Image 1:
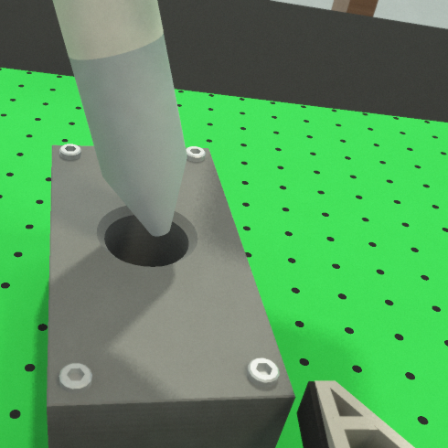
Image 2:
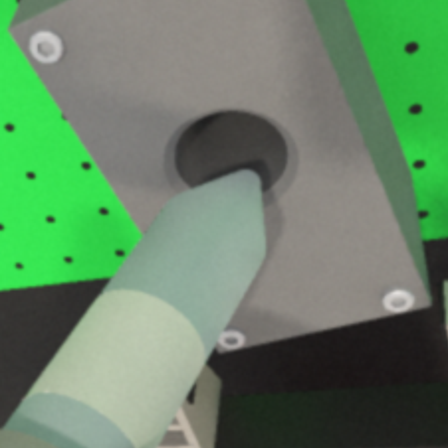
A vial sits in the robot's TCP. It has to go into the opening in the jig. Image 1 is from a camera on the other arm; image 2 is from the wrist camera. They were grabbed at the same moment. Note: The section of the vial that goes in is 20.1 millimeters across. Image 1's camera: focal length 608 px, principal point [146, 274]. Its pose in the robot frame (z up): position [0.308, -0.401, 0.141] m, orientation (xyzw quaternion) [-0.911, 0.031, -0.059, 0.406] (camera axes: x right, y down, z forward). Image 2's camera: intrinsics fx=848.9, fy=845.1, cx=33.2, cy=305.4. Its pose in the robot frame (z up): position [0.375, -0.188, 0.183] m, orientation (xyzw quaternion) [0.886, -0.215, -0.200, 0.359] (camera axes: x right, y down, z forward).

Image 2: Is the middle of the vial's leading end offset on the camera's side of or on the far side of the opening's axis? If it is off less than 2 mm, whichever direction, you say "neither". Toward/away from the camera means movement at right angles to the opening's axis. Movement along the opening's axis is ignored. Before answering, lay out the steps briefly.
Image 2: leading end at [247, 180], opening at [229, 164]
Image 1: leading end at [160, 230], opening at [147, 233]
Let g be the gap along the axis, d the offset away from image 2's camera, and s the offset to the right in image 2
s ≈ 3.6 mm
In image 2 it looks 3.0 mm out along the axis: 0.6 g + 0.8 d - 0.01 s = 3.0
In image 1 it looks 1.0 mm out along the axis: 0.79 g - 0.59 d - 0.16 s = 1.0
Solving: g = 3.1 mm, d = 1.5 mm
=> neither
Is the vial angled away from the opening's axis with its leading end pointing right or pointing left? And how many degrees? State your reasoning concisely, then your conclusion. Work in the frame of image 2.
Leading end at [247, 180]
50 mm back along its center line: [133, 356]
If it were straight, that would be at [236, 383]
The difference has a component of 104.9 px left
At about 6.54 px/mm, that's 104.9 / 6.54 = 16.0 mm
Its tail end leans asin(16.0 / 50) = 19° that way, so its leading end points right
=> right, 19°
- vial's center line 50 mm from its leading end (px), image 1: [110, 20]
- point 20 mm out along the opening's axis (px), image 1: [154, 165]
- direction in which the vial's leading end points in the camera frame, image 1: [0.21, 0.81, 0.54]
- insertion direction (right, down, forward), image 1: [-0.08, 0.74, 0.66]
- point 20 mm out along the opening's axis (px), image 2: [224, 232]
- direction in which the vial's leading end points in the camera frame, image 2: [0.50, -0.64, 0.58]
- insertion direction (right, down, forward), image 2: [0.20, -0.72, 0.66]
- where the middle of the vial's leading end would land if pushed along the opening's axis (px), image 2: [248, 170]
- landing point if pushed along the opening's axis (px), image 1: [158, 240]
